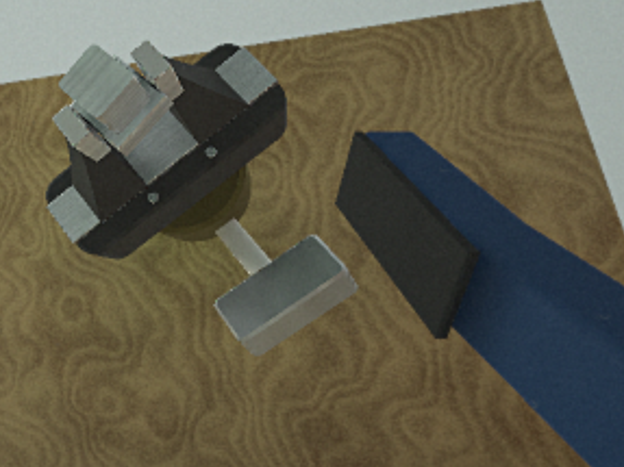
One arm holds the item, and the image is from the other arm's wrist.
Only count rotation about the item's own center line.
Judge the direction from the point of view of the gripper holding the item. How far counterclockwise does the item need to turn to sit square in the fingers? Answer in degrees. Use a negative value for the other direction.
9.4

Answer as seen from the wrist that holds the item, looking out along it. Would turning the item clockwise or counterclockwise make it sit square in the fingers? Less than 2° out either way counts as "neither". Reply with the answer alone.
Counterclockwise
